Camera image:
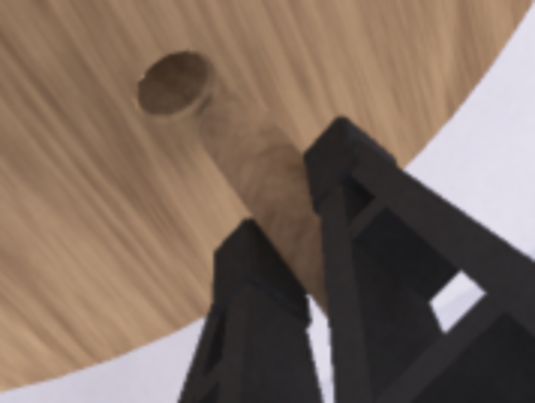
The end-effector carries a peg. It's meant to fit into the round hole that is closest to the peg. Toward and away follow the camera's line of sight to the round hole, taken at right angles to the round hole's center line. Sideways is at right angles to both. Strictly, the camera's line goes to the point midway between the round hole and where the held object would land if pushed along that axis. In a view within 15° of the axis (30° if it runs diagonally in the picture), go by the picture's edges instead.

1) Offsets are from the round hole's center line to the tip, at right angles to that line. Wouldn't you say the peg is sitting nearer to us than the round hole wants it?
No
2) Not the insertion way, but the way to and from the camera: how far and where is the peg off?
8 mm too far from the camera
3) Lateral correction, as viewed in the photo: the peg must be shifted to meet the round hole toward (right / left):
Left
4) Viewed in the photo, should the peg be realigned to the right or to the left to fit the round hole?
Left
